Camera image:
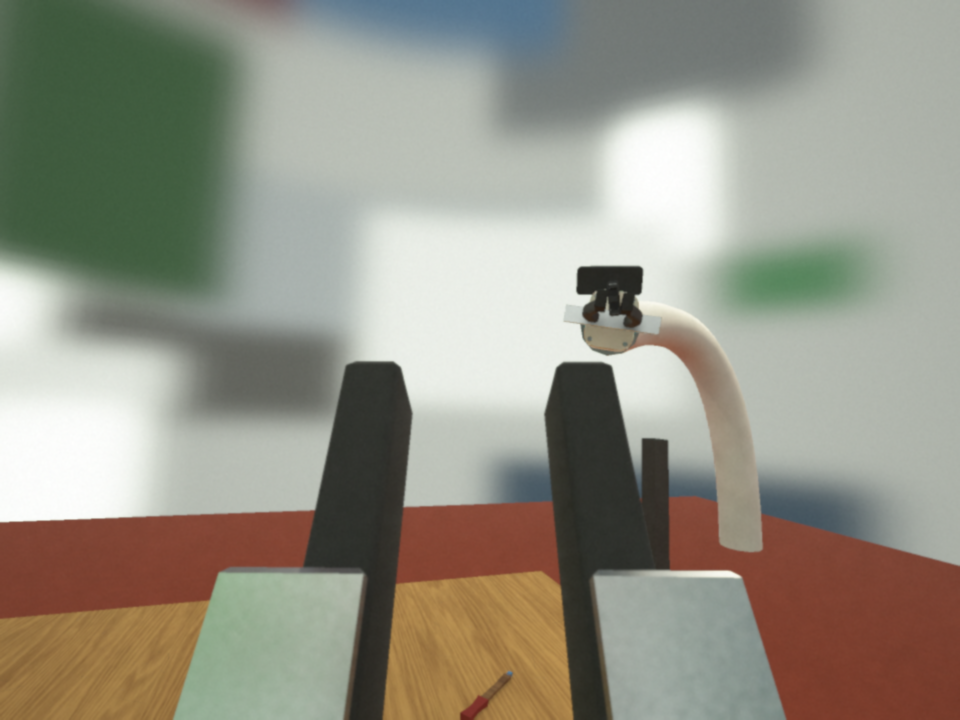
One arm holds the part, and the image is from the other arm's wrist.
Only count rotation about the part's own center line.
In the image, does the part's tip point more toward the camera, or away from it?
Toward

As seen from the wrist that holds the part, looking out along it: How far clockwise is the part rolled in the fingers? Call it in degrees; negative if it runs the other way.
13
